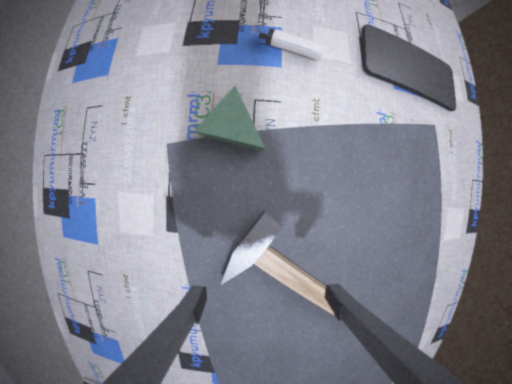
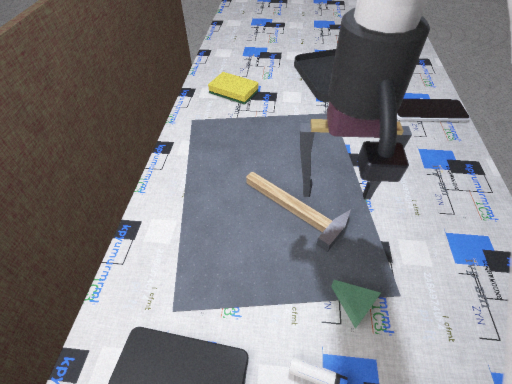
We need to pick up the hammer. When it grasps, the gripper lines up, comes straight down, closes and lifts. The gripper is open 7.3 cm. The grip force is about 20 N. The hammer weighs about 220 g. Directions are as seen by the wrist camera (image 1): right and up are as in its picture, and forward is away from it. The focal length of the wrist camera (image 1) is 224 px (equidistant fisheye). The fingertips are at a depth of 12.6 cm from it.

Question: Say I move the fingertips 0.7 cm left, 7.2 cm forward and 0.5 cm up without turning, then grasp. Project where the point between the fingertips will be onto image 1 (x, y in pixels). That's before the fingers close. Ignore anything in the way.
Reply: (255, 255)

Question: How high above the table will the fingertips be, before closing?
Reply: 1.4 cm

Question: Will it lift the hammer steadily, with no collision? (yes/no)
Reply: yes
